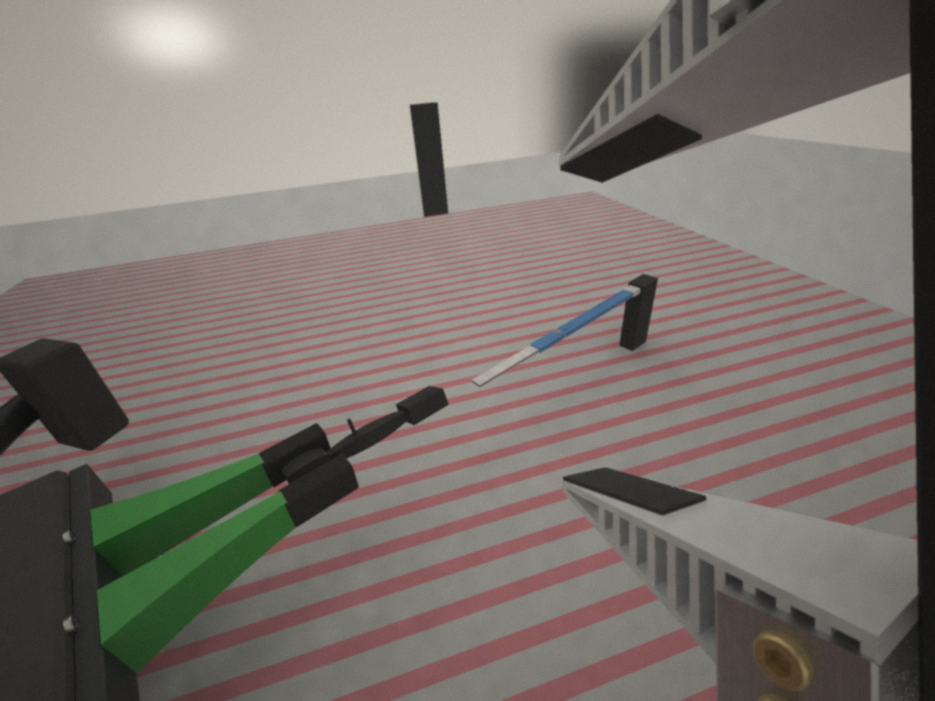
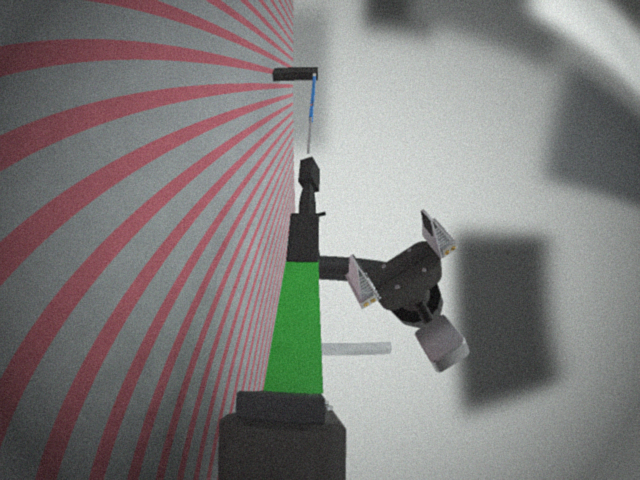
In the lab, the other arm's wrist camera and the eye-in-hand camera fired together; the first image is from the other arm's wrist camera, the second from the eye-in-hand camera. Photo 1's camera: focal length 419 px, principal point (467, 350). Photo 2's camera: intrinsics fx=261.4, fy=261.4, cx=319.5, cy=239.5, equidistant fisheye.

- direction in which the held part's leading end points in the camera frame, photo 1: [0.76, -0.40, 0.51]
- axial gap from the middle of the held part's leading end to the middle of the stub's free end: 19.4 mm
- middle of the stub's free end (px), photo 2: (308, 150)
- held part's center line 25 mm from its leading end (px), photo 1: (393, 421)
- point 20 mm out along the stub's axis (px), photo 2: (306, 169)
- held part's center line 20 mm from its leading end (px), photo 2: (308, 187)

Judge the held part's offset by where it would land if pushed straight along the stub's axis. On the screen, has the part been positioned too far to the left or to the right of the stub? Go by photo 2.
It has been positioned too far to the right.

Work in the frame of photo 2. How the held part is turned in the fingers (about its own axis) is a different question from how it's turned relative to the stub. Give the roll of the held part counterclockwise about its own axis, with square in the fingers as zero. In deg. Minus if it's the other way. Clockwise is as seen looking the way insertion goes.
23

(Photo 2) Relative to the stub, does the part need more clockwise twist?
Yes.

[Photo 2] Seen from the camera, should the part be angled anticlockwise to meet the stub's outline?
No
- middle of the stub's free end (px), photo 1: (475, 383)
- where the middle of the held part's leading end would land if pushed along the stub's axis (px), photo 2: (311, 146)

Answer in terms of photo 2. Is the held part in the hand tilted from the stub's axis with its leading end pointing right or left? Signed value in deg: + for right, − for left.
0

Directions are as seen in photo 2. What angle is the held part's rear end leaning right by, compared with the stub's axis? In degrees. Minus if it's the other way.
0

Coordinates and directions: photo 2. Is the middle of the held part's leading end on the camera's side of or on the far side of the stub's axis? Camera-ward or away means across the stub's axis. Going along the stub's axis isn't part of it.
camera's side

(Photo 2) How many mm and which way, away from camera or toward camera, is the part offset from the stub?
3.9 mm toward the camera.
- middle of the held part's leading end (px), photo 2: (310, 164)
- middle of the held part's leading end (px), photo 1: (439, 394)
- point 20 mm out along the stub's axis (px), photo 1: (443, 402)
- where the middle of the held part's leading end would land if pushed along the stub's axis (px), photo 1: (470, 376)
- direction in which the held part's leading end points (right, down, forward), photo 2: [0.02, -0.84, 0.54]
